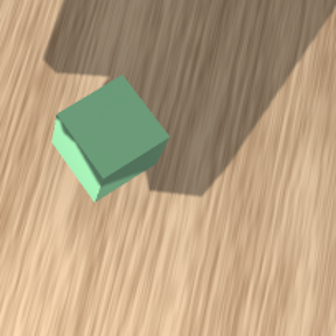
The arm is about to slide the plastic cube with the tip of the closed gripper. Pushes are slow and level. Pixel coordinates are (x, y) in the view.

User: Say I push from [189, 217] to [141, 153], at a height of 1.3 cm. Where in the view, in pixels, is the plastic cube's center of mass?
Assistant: [108, 139]

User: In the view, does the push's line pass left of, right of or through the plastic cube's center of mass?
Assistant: Right of it

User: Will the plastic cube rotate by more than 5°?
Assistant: Yes.
